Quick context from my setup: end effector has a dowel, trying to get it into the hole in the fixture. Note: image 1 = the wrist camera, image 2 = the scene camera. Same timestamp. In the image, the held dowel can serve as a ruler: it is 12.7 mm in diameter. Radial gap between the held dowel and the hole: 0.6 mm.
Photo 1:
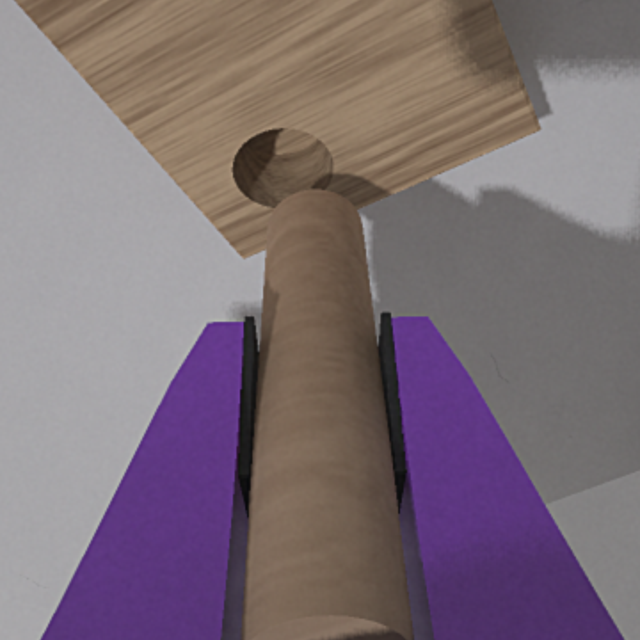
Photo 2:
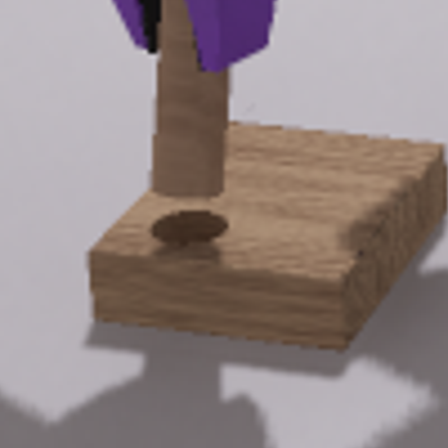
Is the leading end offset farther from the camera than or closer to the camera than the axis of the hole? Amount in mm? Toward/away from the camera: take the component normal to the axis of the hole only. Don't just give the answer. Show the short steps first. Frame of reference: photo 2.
Photo 2: leading end at [186, 189], hole at [188, 227]
Photo 1: leading end at [315, 231], hole at [283, 170]
Let g be the gap along the axis, d the offset away from photo 2's camera, and s the offset to the right in photo 2
s ≈ 0.2 mm
In photo 2 it looks 6.7 mm out along the axis: 0.9 g + 0.44 d = 6.7
In photo 1 it looks 3.8 mm across the axis (right is positive): -0.79 d + 0.61 s = 3.8
Solving: g = 9.7 mm, d = -4.7 mm
=> closer, 4.7 mm
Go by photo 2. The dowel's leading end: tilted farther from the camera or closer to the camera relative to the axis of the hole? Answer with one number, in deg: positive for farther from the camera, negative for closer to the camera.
-9
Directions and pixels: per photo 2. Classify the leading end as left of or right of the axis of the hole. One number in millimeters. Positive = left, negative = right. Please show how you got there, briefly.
Leading end at [186, 189], hole at [188, 227]
Gap along the axis ≈ 9.7 mm
Pushed straight in, it lands at [190, 239]
Its miss has a component of 0.9 px right
Scale that way ≈ 5.68 px/mm
Offset = 0.9 / 5.68 = 0.2 mm
=> -0.2
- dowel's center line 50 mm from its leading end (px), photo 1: [324, 555]
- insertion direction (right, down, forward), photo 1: [-0.05, -0.75, 0.66]
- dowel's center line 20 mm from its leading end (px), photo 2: [193, 78]
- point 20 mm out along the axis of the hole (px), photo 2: [180, 125]
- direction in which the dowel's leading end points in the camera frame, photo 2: [-0.09, 0.97, 0.23]
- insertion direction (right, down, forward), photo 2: [0.02, 0.92, 0.40]
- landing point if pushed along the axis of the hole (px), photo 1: [310, 184]
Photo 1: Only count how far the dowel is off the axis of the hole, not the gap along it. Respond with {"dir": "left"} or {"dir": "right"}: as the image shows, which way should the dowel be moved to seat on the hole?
{"dir": "left"}
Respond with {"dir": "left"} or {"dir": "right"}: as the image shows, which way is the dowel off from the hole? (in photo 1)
{"dir": "right"}
